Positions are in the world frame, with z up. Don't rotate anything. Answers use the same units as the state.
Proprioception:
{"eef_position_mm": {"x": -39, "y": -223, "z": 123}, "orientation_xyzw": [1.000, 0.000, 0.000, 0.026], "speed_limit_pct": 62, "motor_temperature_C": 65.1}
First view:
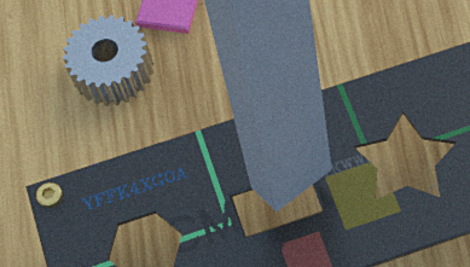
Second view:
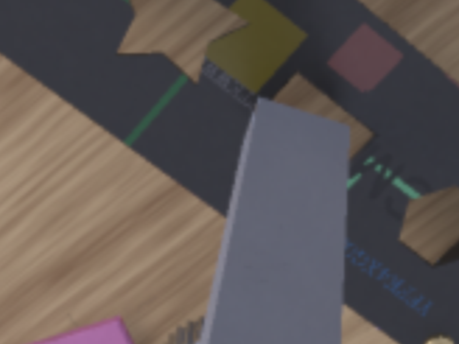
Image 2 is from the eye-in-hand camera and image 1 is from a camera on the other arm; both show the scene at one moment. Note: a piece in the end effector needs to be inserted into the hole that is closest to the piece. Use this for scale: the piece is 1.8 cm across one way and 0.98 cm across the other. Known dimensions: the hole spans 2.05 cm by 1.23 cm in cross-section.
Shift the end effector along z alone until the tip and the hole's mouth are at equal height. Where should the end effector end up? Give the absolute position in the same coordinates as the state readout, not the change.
{"x": -39, "y": -223, "z": 114}
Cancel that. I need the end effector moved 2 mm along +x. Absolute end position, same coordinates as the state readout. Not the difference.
{"x": -37, "y": -223, "z": 123}
